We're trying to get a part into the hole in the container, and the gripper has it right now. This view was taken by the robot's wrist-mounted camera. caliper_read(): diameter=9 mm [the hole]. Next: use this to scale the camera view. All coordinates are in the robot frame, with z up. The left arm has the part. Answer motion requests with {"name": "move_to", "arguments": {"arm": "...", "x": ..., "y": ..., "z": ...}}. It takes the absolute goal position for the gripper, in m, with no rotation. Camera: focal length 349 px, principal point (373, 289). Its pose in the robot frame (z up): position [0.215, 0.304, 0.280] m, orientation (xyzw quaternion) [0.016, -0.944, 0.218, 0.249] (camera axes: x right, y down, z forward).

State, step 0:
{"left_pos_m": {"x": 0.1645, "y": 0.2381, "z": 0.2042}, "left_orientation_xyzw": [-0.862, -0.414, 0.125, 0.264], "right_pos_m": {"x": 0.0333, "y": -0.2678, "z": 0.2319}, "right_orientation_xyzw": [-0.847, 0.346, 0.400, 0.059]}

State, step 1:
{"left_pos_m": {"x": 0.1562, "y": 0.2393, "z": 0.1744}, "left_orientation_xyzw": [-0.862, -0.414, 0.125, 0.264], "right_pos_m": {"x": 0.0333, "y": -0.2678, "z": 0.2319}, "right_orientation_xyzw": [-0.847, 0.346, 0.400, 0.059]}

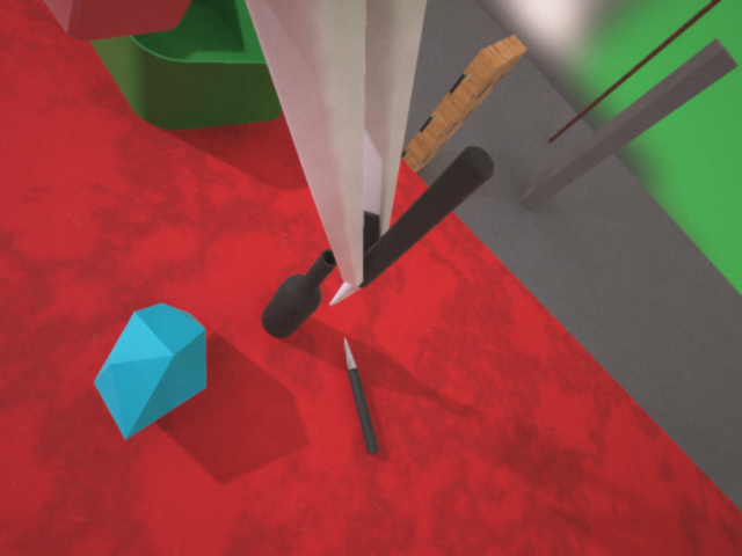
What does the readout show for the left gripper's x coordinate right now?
0.1562

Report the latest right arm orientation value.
[-0.847, 0.346, 0.400, 0.059]
